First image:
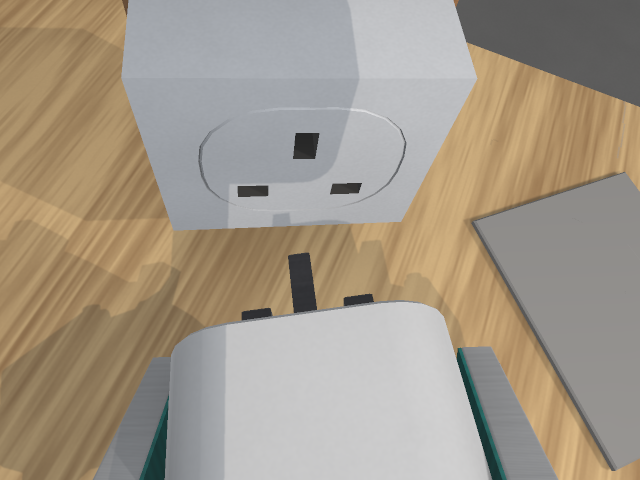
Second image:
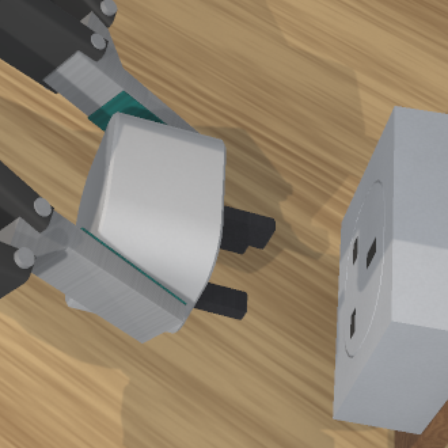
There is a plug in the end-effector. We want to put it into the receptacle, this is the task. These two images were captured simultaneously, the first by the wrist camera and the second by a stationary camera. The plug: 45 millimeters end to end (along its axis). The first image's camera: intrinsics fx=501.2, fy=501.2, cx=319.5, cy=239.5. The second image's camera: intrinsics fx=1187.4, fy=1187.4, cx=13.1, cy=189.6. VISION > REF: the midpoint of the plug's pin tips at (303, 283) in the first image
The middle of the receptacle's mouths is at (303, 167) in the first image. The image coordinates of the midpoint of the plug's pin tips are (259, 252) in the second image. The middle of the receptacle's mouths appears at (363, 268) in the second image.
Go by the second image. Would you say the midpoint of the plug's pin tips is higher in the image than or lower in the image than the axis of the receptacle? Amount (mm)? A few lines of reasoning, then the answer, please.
Tip at (259, 252), receptacle at (363, 268)
Gap along the axis ≈ 25.9 mm
Pushed straight in, it lands at (360, 269)
Its miss has a component of 1.2 px toward the bottom of the picture
Scale that way ≈ 3.93 px/mm
Offset = 1.2 / 3.93 = 0.3 mm
Answer: 0.3 mm lower
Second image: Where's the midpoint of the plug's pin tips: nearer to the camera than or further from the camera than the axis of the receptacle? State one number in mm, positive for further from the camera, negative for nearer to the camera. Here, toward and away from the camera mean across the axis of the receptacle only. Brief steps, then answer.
The second image: tip at (259, 252), receptacle at (363, 268)
The first image: tip at (303, 283), receptacle at (303, 167)
Let g be the gap along the axis, d the offset away from the second image's camera, and s the offset downward in the second image
s ≈ 0.3 mm
In the second image it looks 26.1 mm out along the axis: 0.98 g + 0.2 d = 26.1
In the first image it looks -2.2 mm across the axis (right is positive): -0.64 d + 0.77 s = -2.2
Solving: g = 25.9 mm, d = 3.8 mm
Answer: +3.8
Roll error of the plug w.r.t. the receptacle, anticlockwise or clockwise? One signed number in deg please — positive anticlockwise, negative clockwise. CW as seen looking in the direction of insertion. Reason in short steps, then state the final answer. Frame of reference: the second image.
Across its tip, its midline runs from (258, 295) to (259, 211)
Matched to the receptacle, that would run from (255, 299) to (262, 207)
So it's rolled about 8° anticlockwise
Answer: +8
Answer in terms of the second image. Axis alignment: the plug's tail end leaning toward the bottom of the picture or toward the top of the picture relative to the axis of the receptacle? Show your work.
Tip at (259, 252)
30 mm back along its center line: (147, 223)
If it were straight, that would be at (144, 232)
The difference has a component of 10.3 px toward the top of the picture
At about 3.86 px/mm, that's 10.3 / 3.86 = 2.7 mm
Its tail end leans asin(2.7 / 30) = 5° that way, so its tip points toward the bottom of the picture
Answer: Up
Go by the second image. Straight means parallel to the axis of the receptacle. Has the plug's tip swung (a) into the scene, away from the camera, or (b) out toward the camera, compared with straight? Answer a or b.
a
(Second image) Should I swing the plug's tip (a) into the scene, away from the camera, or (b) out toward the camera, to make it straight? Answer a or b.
b
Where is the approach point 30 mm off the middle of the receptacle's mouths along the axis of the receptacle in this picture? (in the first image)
(316, 296)
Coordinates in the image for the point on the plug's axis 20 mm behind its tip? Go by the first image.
(315, 379)
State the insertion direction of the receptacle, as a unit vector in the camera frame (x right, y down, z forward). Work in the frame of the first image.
[-0.10, -0.90, 0.43]
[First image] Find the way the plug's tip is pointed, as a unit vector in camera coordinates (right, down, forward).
[-0.12, -0.81, 0.58]
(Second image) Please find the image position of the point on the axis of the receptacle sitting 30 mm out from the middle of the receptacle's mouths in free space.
(245, 248)
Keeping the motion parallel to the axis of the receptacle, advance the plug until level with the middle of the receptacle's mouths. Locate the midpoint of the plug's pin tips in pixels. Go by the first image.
(294, 175)
